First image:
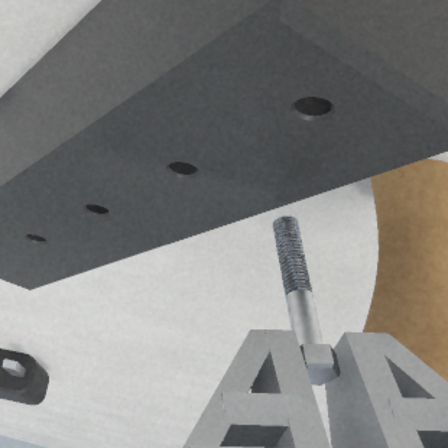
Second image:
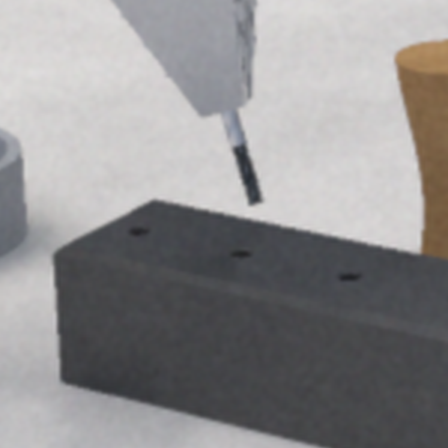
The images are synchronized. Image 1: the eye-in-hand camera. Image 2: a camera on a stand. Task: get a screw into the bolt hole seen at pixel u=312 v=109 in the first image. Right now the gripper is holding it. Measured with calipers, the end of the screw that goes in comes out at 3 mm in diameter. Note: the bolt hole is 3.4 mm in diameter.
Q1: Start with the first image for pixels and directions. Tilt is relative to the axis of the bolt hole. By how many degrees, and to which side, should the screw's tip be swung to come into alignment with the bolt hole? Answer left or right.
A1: 14 degrees, right
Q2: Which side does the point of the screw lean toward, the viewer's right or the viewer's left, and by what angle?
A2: The viewer's left, 14°
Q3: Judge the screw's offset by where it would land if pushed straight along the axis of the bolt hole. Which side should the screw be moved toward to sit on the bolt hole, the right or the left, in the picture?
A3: right
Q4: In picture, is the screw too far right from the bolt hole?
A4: No
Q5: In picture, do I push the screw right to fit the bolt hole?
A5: Yes
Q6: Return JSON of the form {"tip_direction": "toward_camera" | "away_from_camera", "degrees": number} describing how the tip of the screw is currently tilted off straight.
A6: {"tip_direction": "away_from_camera", "degrees": 13}
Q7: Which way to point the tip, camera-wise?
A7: Toward the camera.
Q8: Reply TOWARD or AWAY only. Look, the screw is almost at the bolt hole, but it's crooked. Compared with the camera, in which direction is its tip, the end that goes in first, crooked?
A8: AWAY
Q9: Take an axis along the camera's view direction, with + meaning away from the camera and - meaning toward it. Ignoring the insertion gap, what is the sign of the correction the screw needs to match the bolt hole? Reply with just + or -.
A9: -
